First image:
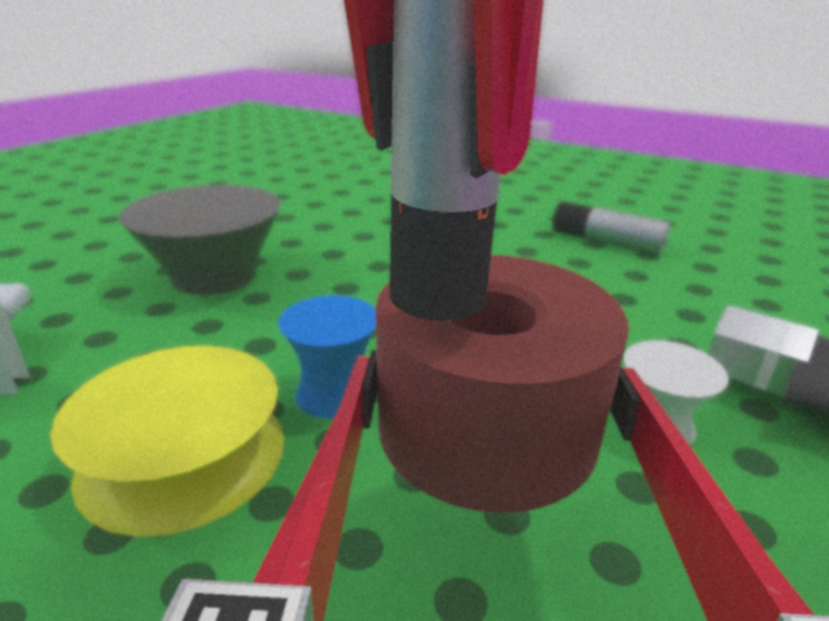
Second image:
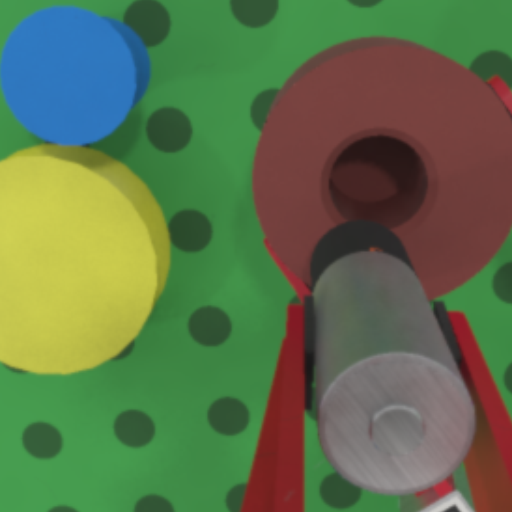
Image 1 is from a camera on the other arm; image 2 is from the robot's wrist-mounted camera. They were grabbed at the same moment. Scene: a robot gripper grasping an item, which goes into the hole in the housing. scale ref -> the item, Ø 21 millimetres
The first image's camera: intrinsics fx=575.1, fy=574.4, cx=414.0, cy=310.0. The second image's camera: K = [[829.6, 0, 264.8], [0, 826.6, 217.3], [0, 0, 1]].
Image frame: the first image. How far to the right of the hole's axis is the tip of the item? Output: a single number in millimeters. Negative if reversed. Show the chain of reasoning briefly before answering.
Tip at (437, 296), hole at (491, 305)
Gap along the axis ≈ 7.7 mm
Pushed straight in, it lands at (436, 326)
Its miss has a component of 54.1 px left
Scale that way ≈ 4.35 px/mm
Offset = 54.1 / 4.35 = 12.4 mm
=> -12.4

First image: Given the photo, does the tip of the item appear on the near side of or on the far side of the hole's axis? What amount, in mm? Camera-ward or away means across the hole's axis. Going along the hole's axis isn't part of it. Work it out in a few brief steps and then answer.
The first image: tip at (437, 296), hole at (491, 305)
The second image: tip at (359, 266), hole at (379, 185)
Let g be the gap along the axis, d the offset away from the first image's camera, and s the offset to the right in the first image
s ≈ -12.4 mm
In the first image it looks 0.8 mm out along the axis: 0.87 g + 0.5 d + 0.03 s = 0.8
In the second image it looks 15.1 mm out along the axis: 0.24 g - 0.94 d - 0.22 s = 15.1
Solving: g = 7.8 mm, d = -11.2 mm
=> near side, 11.2 mm
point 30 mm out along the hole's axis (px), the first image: (503, 183)
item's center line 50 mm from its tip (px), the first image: (454, 43)
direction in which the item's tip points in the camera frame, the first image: [-0.04, 0.86, 0.51]
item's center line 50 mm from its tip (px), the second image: (381, 364)
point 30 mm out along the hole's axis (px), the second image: (391, 223)
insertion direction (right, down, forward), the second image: [0.05, -0.26, 0.96]
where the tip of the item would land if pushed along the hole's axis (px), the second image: (357, 255)
